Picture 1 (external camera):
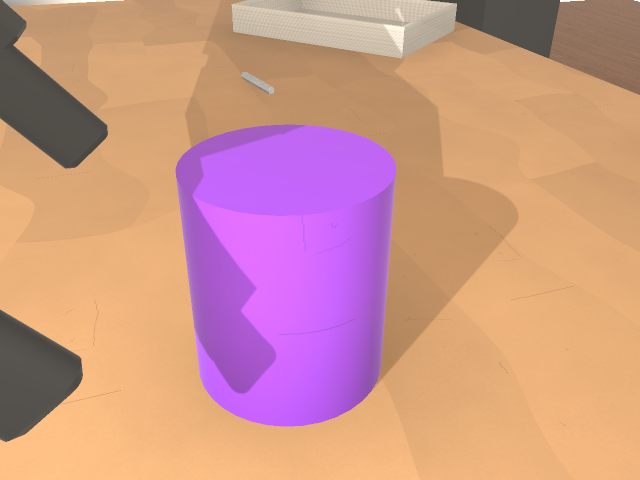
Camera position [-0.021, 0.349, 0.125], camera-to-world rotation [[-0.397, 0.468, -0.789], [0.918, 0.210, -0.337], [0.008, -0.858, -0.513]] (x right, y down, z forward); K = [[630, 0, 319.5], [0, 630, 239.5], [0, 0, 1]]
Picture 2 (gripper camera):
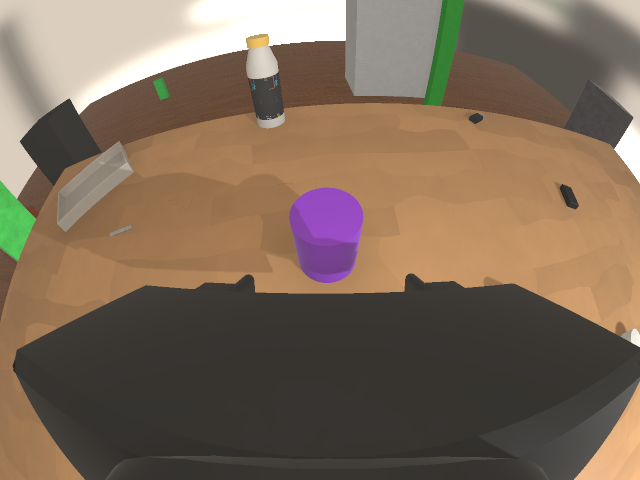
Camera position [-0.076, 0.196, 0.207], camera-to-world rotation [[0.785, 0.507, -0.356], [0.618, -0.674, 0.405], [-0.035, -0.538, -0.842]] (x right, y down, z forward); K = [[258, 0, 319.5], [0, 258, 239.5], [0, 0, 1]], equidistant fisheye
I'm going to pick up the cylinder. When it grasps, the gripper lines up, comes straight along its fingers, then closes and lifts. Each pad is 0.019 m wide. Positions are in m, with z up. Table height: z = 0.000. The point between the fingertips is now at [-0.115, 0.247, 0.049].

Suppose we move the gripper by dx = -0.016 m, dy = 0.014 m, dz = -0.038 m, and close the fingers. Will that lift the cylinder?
No.
